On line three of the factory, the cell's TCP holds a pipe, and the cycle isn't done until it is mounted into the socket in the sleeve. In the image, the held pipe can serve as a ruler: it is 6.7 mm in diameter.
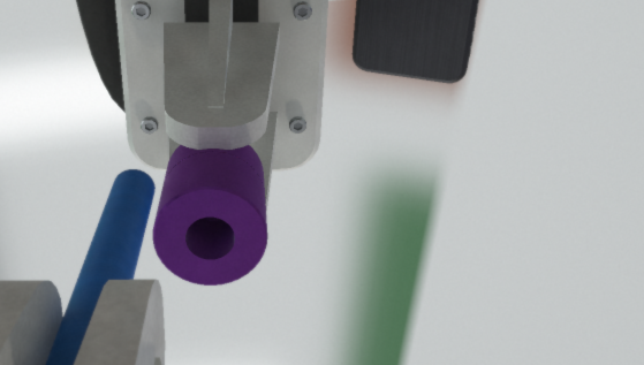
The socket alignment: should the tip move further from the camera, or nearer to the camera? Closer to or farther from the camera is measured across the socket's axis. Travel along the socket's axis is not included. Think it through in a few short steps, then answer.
Tip at [134, 187], socket at [210, 238]
Gap along the axis ≈ 4.8 mm
Pushed straight in, it lands at [138, 174]
Its miss has a component of 51.5 px nearer to the camera
Scale that way ≈ 5.17 px/mm
Offset = 51.5 / 5.17 = 10.0 mm
Final answer: further
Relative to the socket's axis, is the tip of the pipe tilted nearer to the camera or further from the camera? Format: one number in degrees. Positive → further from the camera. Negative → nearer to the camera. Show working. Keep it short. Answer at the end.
If it were straight, the pipe would be seen about 29° from end-on
It's seen about 29° from end-on
Its rear end leans 29 - 29 = 0°
Final answer: 0
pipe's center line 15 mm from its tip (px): [118, 237]
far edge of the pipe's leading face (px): [131, 206]
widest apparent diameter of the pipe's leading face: 42 px
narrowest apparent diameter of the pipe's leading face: 37 px
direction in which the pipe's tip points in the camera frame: [-0.03, -0.37, 0.93]
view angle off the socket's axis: 32°
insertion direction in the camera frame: [-0.03, -0.37, 0.93]
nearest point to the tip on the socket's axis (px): [208, 254]
